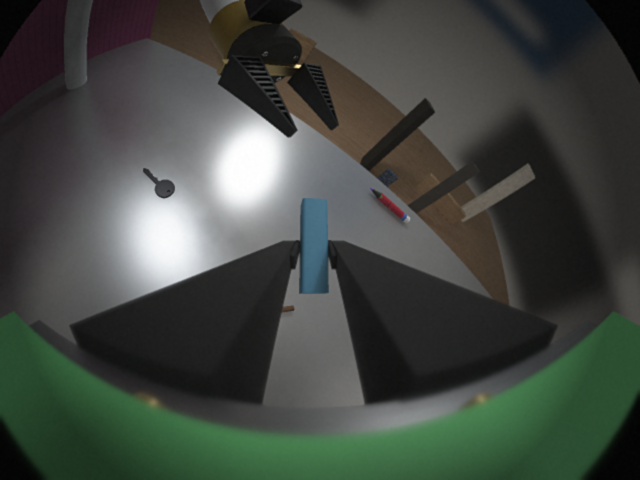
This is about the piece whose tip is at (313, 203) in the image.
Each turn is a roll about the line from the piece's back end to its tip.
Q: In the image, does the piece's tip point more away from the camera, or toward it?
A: away

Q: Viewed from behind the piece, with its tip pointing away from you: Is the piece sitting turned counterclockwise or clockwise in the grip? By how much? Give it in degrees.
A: 9° clockwise

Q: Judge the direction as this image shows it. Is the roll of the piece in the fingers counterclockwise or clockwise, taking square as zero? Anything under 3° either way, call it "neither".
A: clockwise

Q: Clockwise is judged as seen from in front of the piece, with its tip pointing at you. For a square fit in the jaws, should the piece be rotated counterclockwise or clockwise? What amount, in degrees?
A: 9° clockwise
